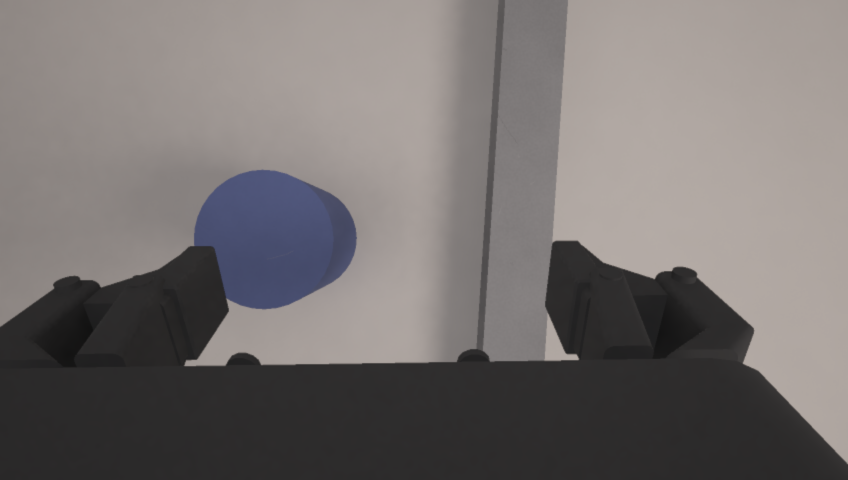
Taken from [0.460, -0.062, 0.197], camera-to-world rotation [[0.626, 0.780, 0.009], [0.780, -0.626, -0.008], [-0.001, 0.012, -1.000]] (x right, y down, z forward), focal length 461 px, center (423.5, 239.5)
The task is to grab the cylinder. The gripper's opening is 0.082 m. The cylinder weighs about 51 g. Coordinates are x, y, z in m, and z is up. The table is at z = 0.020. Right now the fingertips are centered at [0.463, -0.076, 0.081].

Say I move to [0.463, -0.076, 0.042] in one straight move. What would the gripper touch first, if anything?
The cylinder

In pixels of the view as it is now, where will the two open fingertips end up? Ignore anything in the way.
[272, 268] and [517, 264]

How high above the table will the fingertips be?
0.022 m

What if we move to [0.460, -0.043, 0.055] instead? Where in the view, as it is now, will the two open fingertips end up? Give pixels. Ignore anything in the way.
[337, 196] and [603, 192]

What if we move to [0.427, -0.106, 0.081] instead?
[42, 245] and [367, 240]

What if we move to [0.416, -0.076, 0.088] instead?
[86, 129] and [433, 124]

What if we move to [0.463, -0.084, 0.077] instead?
[203, 298] and [518, 294]
